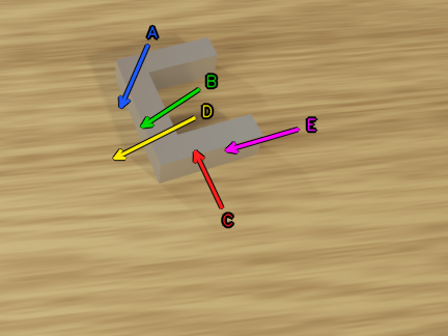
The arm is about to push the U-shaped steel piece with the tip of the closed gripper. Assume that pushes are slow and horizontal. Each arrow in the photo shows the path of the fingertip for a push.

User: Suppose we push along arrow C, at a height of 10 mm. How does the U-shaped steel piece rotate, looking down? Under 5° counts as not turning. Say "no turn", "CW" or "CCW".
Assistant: no turn
